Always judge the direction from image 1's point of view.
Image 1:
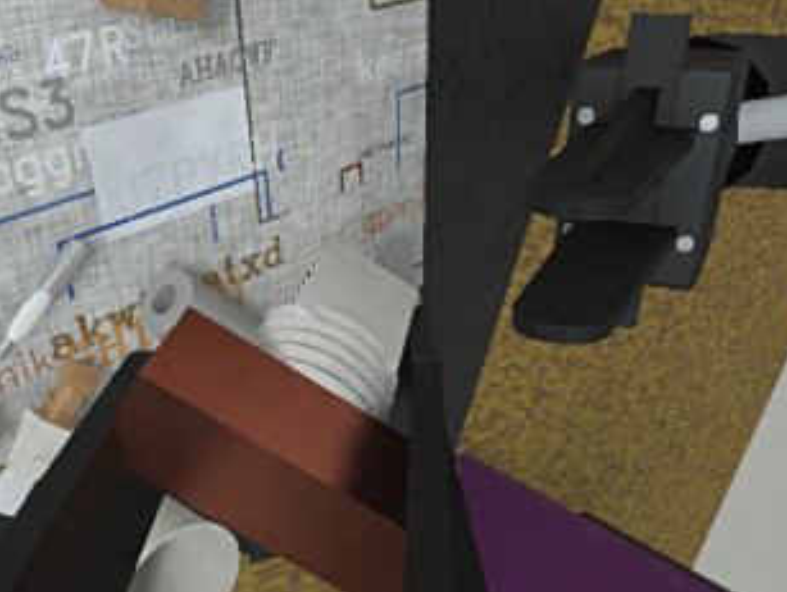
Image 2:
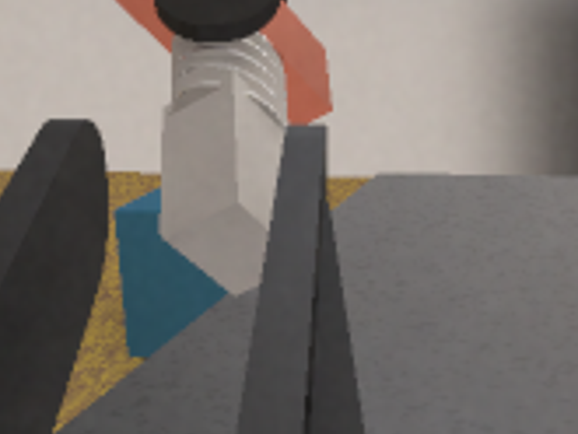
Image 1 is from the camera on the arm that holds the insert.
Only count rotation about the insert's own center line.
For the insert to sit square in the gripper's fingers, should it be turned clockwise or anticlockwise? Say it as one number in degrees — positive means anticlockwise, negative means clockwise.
32
